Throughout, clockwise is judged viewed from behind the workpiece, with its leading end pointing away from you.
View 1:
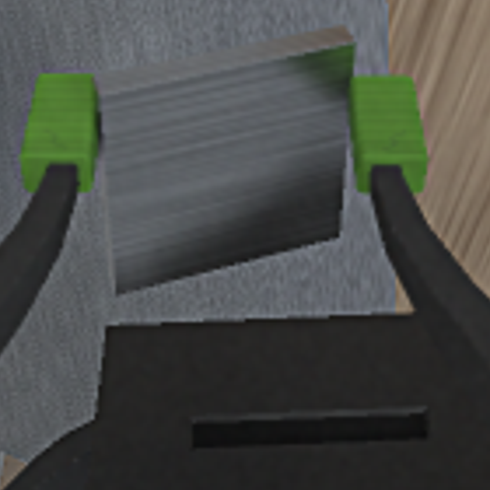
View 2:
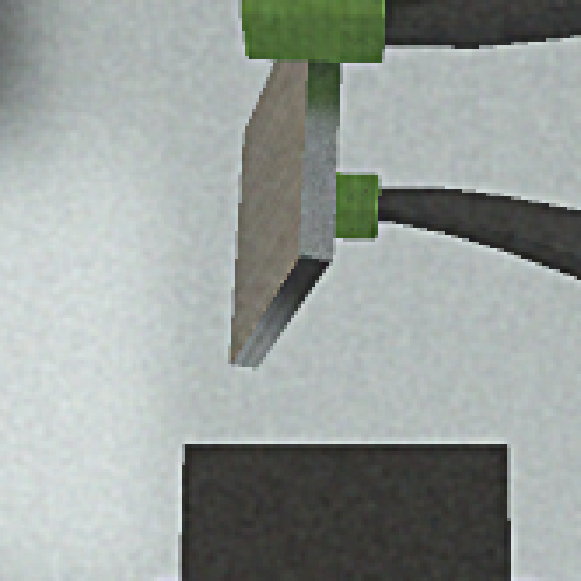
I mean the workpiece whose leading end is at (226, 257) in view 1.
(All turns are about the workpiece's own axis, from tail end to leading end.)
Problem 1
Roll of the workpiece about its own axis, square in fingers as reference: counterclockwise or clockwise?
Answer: Counterclockwise
